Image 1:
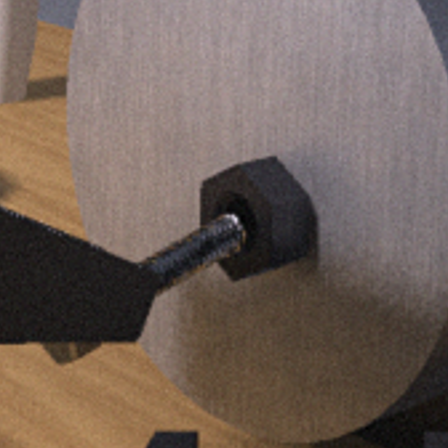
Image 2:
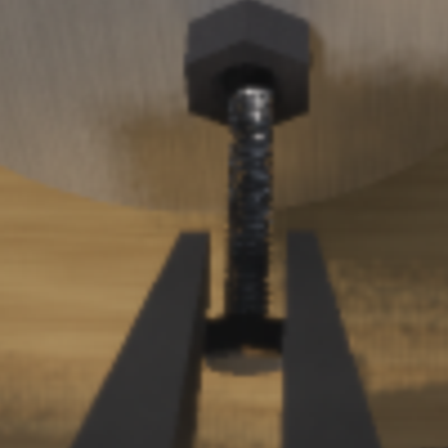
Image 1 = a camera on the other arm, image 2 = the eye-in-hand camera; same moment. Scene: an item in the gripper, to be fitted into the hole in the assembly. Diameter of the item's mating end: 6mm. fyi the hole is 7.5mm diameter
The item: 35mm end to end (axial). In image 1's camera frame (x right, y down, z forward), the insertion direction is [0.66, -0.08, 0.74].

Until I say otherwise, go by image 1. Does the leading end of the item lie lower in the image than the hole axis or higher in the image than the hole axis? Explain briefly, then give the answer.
Tip at [233, 230], hole at [235, 223]
Gap along the axis ≈ 0.8 mm
Pushed straight in, it lands at [237, 229]
Its miss has a component of 6.2 px toward the bottom of the picture
Scale that way ≈ 6.42 px/mm
Offset = 6.2 / 6.42 = 1.0 mm
Answer: Lower
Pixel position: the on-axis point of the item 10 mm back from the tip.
[185, 258]
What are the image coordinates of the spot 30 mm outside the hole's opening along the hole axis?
[77, 264]
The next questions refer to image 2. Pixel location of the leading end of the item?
[252, 97]
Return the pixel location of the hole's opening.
[247, 89]
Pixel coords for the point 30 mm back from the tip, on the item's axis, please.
[246, 322]
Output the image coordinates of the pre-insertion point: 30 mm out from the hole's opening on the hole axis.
[236, 285]
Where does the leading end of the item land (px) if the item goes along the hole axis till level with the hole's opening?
[252, 93]
